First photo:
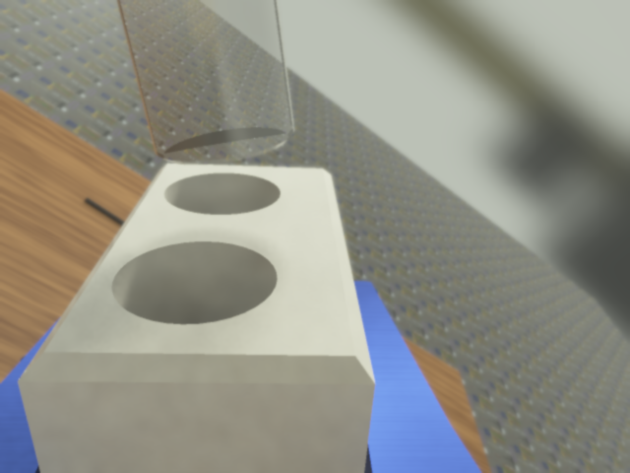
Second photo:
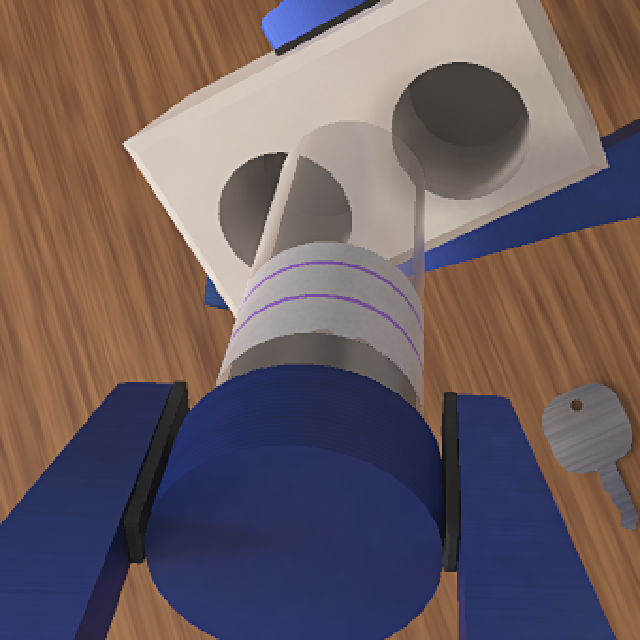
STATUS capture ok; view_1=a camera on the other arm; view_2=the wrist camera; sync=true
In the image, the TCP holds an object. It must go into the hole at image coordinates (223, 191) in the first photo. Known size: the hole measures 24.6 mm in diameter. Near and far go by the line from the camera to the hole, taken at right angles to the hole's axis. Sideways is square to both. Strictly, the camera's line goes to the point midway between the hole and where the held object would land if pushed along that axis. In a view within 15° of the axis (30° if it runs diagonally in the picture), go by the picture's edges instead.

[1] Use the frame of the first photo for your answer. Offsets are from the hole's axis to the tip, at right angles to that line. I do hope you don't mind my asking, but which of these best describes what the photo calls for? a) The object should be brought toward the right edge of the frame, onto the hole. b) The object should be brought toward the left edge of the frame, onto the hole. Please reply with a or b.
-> b
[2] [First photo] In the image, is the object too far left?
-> No
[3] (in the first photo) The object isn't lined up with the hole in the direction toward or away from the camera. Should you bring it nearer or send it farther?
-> Farther
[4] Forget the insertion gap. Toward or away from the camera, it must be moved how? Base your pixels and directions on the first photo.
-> Away from the camera
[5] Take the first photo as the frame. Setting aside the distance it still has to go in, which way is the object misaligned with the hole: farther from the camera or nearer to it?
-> Nearer
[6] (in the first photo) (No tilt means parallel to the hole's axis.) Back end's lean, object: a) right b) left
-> b
